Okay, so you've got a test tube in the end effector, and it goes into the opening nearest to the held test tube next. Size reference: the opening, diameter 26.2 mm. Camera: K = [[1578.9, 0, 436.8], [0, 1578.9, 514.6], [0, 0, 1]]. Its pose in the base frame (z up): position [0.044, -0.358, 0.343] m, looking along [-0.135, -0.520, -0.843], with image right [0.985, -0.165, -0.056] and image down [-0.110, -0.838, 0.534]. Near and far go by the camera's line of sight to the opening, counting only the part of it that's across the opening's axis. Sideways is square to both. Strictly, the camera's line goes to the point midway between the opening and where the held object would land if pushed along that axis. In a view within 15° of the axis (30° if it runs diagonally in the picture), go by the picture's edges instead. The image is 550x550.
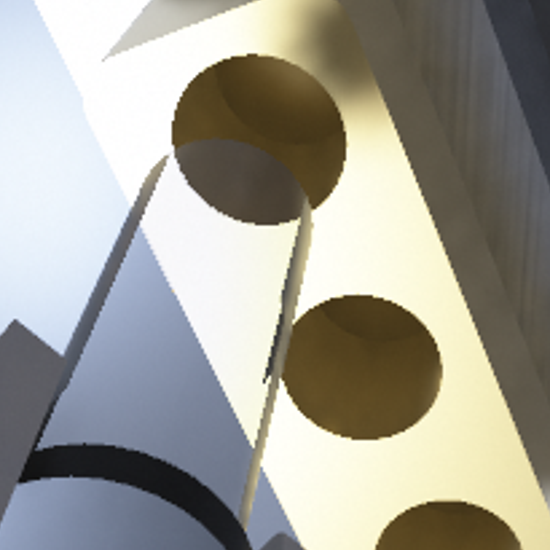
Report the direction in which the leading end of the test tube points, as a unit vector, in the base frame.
[-0.01, 0.05, -1.00]
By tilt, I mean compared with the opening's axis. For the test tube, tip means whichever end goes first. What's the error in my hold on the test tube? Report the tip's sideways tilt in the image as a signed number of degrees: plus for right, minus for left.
-2°
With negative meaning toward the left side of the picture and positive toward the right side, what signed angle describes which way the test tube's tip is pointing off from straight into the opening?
-2°
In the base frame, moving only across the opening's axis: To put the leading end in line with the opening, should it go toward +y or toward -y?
+y
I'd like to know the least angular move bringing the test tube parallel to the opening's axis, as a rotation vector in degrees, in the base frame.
[-3, -1, 0]
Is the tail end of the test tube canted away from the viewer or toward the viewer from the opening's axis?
away
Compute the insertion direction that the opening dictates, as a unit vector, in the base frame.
[0.00, 0.00, -1.00]
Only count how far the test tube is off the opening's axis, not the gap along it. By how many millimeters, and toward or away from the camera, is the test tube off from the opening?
1.2 mm away from the camera.
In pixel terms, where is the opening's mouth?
[259, 142]
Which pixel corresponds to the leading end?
[225, 220]
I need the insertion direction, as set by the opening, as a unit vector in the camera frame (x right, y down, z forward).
[0.06, -0.53, 0.84]
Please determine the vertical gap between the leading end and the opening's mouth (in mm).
27.7 mm
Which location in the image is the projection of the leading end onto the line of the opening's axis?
[227, 211]
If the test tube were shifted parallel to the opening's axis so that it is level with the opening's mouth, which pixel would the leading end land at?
[257, 150]
